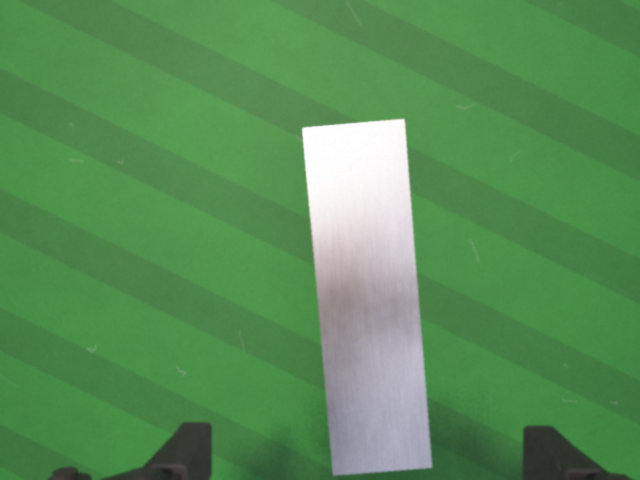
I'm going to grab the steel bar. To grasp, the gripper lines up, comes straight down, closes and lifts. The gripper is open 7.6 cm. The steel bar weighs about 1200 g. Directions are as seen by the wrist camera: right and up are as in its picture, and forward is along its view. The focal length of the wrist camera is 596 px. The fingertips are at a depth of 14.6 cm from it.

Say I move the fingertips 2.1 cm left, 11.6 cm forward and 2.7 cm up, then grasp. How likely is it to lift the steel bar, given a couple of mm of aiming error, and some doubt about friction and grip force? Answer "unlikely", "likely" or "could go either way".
unlikely

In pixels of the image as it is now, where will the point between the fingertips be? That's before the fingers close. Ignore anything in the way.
(297, 295)

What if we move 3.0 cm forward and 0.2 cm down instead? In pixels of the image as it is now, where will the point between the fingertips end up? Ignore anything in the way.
(358, 422)

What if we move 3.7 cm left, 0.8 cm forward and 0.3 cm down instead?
(219, 452)
